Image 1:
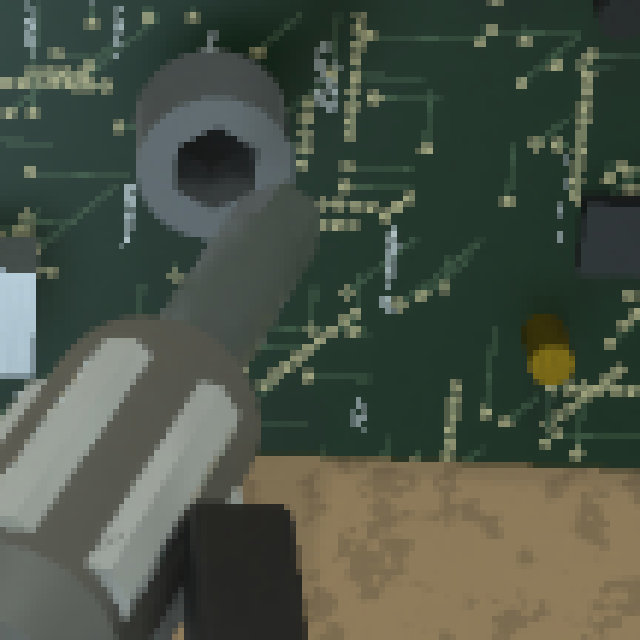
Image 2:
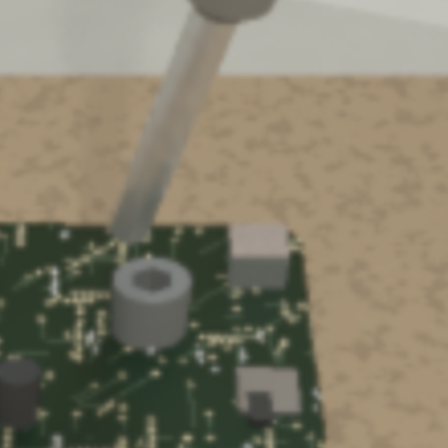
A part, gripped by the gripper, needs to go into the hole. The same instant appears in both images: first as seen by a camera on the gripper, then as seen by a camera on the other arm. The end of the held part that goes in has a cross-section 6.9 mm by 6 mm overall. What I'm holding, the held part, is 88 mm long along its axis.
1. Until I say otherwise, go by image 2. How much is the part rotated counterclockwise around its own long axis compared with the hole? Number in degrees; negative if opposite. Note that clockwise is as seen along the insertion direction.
0
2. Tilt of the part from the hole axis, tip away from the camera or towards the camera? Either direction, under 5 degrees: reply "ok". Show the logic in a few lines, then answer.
If it were straight, the part would be seen about 57° from end-on
It's seen about 50° from end-on
Its back end leans 57 - 50 = 7° towards the camera, so its tip points away from the camera
So: Away
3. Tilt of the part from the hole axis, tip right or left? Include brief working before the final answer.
Tip at (126, 231)
30 mm back along its center line: (189, 78)
If it were straight, that would be at (137, 55)
The difference has a component of 53.4 px right
At about 7.02 px/mm, that's 53.4 / 7.02 = 7.6 mm
Its back end leans asin(7.6 / 30) = 15° that way, so its tip points left
So: Left
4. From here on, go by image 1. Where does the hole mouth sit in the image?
(215, 169)
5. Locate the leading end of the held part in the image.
(281, 220)
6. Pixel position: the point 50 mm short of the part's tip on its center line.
(137, 443)
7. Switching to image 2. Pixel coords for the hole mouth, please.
(151, 279)
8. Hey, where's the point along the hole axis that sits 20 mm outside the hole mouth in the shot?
(160, 170)
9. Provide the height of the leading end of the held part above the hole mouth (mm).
9.3 mm
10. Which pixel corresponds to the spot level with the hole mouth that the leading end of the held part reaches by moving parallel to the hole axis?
(123, 280)
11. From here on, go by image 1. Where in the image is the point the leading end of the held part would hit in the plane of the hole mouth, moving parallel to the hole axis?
(274, 168)
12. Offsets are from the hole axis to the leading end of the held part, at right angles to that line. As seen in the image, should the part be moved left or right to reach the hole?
Left
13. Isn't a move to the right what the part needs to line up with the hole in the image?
No
